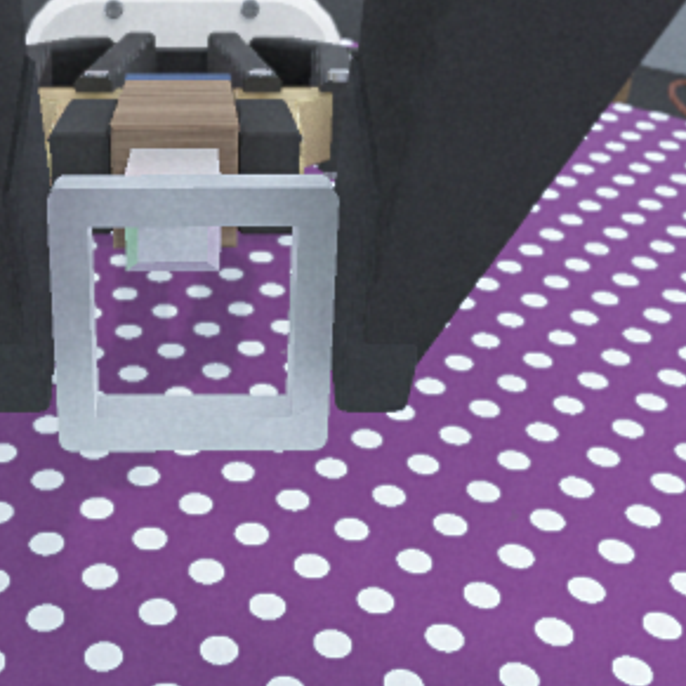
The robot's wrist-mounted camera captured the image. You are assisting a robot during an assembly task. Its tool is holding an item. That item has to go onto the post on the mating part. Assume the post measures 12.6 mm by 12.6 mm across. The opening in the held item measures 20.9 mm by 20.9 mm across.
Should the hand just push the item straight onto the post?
Yes. It's lined up and straight, so guide it straight on.
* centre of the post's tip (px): (172, 229)
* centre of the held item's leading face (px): (192, 306)
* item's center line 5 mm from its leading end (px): (192, 322)
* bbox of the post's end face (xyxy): [137, 195, 207, 262]
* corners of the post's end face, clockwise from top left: (137, 195), (207, 195), (206, 262), (138, 262)
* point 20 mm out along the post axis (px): (169, 276)
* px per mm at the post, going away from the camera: 7.4
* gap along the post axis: 29.5 mm
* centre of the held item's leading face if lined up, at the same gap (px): (167, 303)
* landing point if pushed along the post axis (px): (192, 230)
